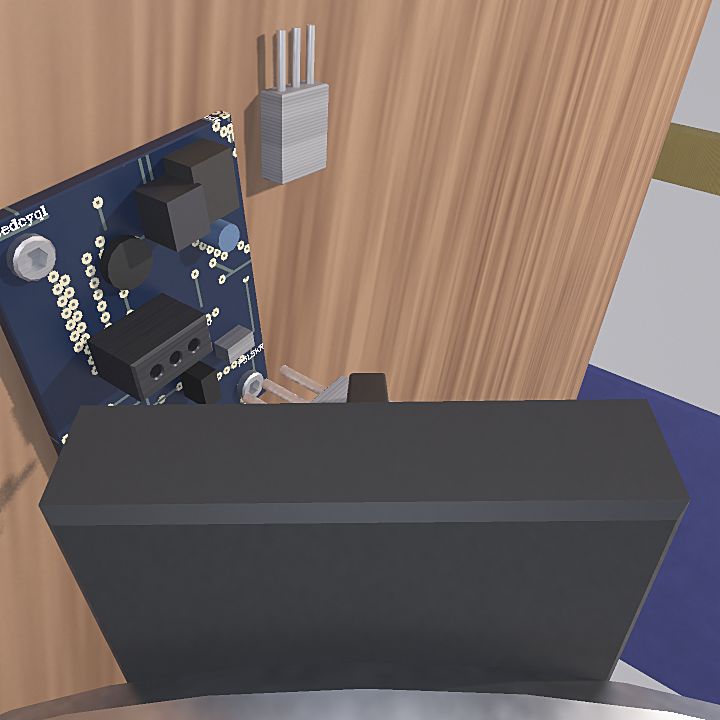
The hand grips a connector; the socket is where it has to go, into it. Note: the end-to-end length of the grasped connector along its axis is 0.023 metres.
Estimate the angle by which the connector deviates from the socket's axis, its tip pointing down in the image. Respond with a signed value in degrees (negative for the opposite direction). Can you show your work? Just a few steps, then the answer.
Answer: Tip at (264, 383)
10 mm back along its center line: (321, 415)
If it were straight, that would be at (322, 413)
The difference has a component of 2.0 px down in the image
At about 7.8 px/mm, that's 2.0 / 7.8 = 0.3 mm
Its tail end leans asin(0.3 / 10) = 2° that way, so its tip points up in the image
=> -2
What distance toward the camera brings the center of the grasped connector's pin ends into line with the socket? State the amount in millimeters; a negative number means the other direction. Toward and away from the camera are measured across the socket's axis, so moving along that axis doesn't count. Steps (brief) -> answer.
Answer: Tip at (264, 383), socket at (175, 358)
Gap along the axis ≈ 13.7 mm
Pushed straight in, it lands at (194, 346)
Its miss has a component of 10.1 px away from the camera
Scale that way ≈ 4.63 px/mm
Offset = 10.1 / 4.63 = 2.2 mm
=> 2.2
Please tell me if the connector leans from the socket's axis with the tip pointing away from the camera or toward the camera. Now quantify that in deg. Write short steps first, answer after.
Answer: Tip at (264, 383)
10 mm back along its center line: (321, 415)
If it were straight, that would be at (322, 413)
The difference has a component of 0.5 px toward the camera
At about 3.7 px/mm, that's 0.5 / 3.7 = 0.1 mm
Its tail end leans asin(0.1 / 10) = 1° that way, so its tip points away from the camera
=> Away, 1 deg
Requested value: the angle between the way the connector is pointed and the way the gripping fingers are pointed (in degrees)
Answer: 52 deg
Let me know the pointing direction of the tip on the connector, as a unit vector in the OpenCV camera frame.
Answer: [-0.78, -0.40, 0.48]
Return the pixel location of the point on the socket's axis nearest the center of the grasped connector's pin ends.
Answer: (246, 397)
